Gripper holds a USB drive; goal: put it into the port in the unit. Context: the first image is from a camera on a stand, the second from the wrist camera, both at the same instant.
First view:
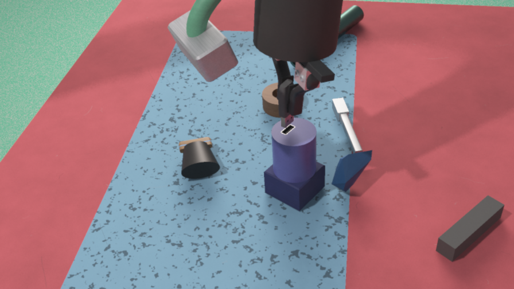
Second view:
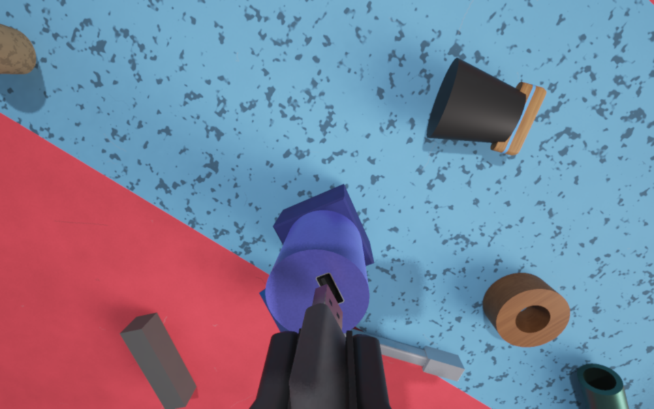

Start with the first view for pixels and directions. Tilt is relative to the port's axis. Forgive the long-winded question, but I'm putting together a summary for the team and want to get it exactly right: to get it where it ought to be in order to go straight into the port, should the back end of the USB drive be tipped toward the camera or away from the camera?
Away
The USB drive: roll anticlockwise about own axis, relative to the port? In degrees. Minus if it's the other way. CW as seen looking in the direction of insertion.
+1.8
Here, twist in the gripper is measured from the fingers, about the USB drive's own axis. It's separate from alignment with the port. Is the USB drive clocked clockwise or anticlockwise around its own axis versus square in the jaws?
Anticlockwise
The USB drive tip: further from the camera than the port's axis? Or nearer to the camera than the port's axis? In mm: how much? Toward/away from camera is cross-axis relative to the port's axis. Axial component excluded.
0.2 mm nearer
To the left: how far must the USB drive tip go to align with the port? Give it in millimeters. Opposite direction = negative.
-0.2
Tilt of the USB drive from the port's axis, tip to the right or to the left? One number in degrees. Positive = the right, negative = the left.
+0.2
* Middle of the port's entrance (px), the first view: (287, 129)
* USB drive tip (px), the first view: (287, 123)
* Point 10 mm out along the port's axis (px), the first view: (287, 120)
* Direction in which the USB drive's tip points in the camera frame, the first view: [0.06, 0.74, 0.67]
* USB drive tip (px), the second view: (329, 300)
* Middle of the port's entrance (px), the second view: (330, 289)
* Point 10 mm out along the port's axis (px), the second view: (328, 308)
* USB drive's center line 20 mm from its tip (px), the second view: (323, 346)
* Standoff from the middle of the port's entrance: 6.4 mm
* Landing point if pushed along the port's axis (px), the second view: (330, 289)
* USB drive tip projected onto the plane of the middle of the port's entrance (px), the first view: (287, 129)
